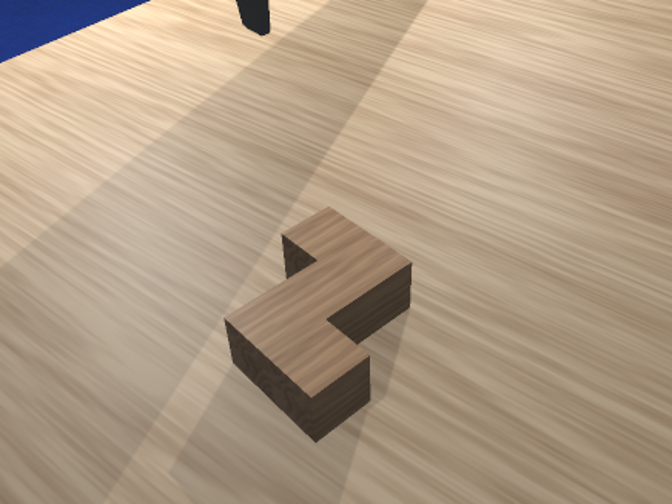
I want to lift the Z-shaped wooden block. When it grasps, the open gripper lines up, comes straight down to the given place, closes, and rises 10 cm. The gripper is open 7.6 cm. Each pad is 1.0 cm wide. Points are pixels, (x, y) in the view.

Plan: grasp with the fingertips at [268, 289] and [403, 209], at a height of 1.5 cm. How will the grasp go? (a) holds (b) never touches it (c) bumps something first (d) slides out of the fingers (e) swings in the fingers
a
